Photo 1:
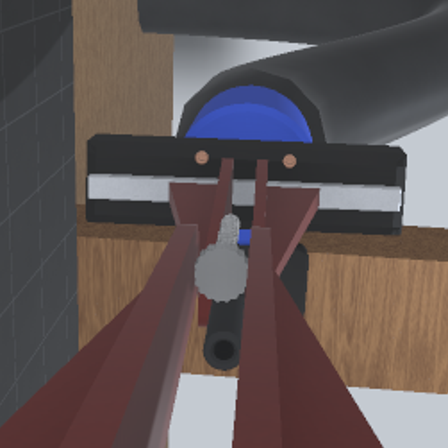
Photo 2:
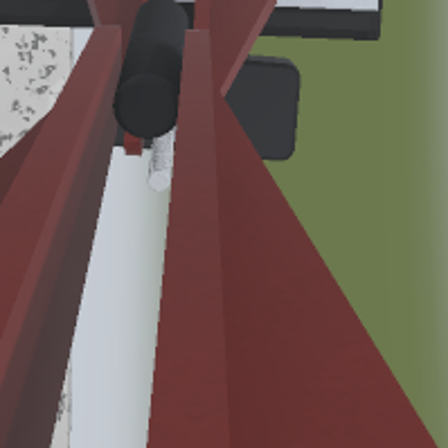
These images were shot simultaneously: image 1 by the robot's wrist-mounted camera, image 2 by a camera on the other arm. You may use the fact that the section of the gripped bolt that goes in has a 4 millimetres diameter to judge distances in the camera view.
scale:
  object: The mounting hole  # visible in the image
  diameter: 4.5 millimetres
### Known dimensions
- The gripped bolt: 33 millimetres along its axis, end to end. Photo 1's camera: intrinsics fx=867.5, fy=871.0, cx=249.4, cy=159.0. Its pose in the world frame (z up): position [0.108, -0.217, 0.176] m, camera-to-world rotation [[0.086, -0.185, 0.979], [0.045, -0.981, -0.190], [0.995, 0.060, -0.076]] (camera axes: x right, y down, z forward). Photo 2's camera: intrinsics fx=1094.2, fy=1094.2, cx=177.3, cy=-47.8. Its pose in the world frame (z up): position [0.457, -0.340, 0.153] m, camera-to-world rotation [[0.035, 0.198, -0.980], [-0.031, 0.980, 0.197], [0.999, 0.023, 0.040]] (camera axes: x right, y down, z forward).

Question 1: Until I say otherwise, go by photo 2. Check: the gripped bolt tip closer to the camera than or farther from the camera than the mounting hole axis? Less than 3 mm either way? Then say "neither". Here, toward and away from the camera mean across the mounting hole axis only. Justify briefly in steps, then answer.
Leading end at [158, 181], mounting hole at [161, 22]
Gap along the axis ≈ 0.2 mm
Pushed straight in, it lands at [158, 181]
Its miss has a component of 158.1 px farther from the camera
Scale that way ≈ 5.63 px/mm
Offset = 158.1 / 5.63 = 28.1 mm
Final answer: farther
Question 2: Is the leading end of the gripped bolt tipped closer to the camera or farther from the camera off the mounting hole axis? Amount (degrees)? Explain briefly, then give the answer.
Leading end at [158, 181]
20 mm back along its center line: [163, 139]
If it were straight, that would be at [163, 139]
The difference has a component of 0.0 px closer to the camera
At about 4.99 px/mm, that's 0.0 / 4.99 = 0.0 mm
Its tail end leans asin(0.0 / 20) = 0° that way
Final answer: 0 degrees
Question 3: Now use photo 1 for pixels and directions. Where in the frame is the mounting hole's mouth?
[223, 351]
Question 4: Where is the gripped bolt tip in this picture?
[230, 223]
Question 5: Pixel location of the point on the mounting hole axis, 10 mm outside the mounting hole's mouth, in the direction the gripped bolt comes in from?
[221, 371]
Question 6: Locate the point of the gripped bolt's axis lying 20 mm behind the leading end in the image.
[225, 251]
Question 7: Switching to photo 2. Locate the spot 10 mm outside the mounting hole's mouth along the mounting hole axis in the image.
[164, 7]
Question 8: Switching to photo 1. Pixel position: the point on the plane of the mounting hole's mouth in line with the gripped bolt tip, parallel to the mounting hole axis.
[230, 222]
